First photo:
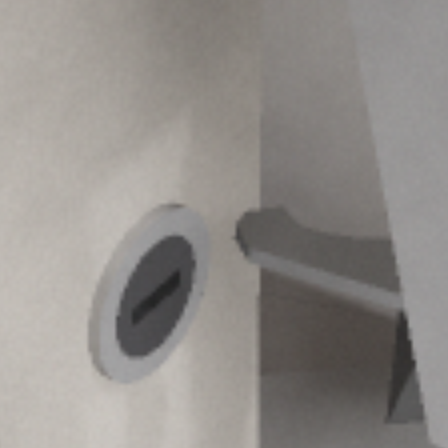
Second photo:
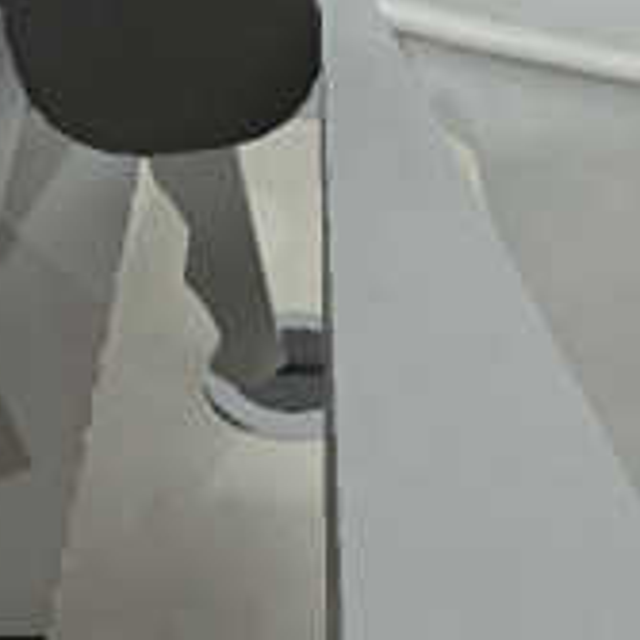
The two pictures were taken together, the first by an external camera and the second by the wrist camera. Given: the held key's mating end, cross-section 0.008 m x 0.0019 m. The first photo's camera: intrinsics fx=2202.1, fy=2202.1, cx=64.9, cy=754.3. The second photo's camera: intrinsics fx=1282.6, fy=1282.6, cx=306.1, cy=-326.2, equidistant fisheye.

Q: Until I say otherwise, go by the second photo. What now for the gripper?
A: Swing the held key's back end 9° to the right, pivoting on its tip. Move the held key 4.5 mm to the right and 10.1 mm away from the viewer. Then slide it straight in.
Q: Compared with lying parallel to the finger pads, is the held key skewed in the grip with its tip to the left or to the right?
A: Right
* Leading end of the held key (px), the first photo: (240, 225)
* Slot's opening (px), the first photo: (156, 297)
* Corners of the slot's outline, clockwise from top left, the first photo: (131, 309), (179, 268), (179, 285), (132, 326)
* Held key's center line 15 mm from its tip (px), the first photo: (373, 265)
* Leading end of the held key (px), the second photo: (250, 381)
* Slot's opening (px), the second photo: (294, 369)
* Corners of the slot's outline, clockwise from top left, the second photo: (255, 361), (332, 362), (333, 375), (255, 375)
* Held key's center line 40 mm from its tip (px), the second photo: (165, 43)
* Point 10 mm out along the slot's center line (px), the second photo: (293, 302)
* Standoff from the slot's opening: 8.1 mm
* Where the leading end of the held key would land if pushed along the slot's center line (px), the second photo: (252, 435)
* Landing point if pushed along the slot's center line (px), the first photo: (177, 198)
